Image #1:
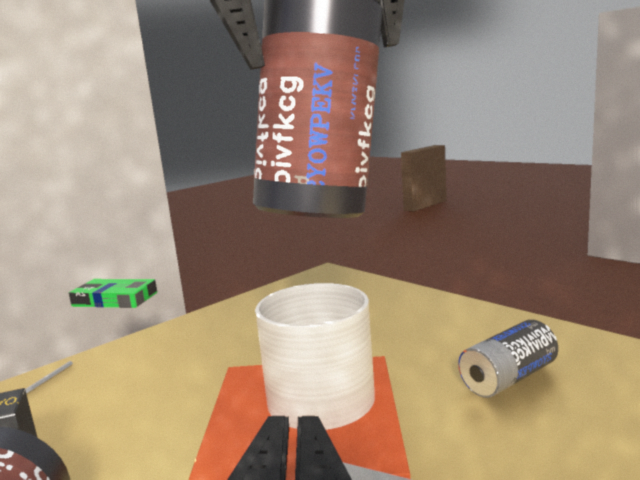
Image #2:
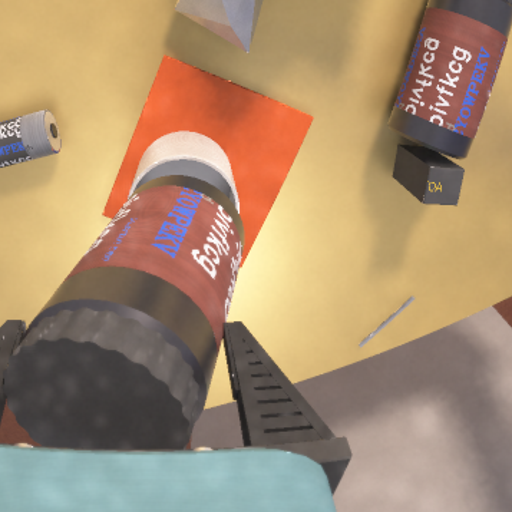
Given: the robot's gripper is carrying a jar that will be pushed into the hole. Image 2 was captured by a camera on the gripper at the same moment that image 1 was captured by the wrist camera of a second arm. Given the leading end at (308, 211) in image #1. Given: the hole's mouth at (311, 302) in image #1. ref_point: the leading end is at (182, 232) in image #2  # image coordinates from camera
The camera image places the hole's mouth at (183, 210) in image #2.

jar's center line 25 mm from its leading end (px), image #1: (312, 155)
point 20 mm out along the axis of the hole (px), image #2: (182, 226)
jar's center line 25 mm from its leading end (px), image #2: (167, 263)
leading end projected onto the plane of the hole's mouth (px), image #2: (183, 193)
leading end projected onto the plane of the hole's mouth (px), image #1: (317, 308)

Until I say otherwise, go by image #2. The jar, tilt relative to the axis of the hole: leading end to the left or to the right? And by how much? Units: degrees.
11° right

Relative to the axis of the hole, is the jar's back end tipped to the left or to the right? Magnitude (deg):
11° left

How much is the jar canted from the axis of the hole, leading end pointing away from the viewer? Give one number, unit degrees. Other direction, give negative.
-3

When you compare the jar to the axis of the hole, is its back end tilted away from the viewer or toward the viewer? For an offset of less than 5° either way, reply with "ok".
ok

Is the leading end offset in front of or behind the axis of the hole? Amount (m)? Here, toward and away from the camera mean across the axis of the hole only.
0.009 m in front

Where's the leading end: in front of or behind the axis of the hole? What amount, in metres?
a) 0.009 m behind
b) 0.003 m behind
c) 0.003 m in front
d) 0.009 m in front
d

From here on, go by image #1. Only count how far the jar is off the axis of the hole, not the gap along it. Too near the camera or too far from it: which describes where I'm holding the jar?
Too near the camera.

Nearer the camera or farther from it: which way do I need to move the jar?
Farther from it.
